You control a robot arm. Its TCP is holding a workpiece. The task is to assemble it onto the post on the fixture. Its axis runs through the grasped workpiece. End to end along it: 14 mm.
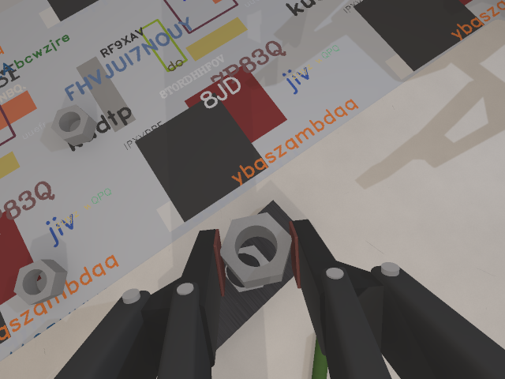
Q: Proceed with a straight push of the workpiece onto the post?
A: No. Tilt the workpiece's tail end 15° toward the bottom of the picture, pivoting on its leading end. Shift the workpiece 7.2 mm to the left and 6.5 mm toward the bottom of the picture. Then slide it straight on.

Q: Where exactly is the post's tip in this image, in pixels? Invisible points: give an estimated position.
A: (242, 270)

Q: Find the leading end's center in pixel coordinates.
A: (257, 255)

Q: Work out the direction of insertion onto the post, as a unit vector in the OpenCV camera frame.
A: [0.05, 0.24, 0.97]

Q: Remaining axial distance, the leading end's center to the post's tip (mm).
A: Unclear from nearly end-on: probably 3 to 19 mm. A look from the side would help.

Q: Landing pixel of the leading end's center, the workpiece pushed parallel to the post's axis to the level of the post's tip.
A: (257, 255)
